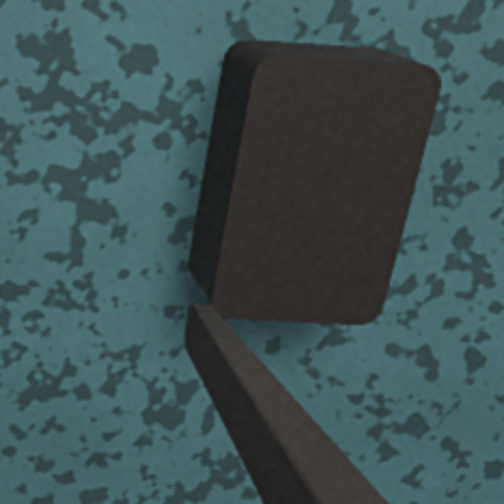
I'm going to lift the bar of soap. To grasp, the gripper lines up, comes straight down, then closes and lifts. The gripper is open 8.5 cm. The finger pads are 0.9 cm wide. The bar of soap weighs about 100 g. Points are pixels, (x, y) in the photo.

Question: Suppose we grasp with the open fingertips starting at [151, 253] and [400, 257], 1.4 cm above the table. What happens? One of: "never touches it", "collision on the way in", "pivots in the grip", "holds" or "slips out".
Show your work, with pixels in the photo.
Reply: Way in: clear.
The fingers overlap it by 1.2 cm from their tips.
Width at the pads: 5.7 cm
Once gripped, the pads press on it about 5° from head-on.
Weight: about 100 g
Center of mass: [303, 183], 2.6 cm horizontally from the middle of where it's gripped
The pads can hold that.
Answer: holds
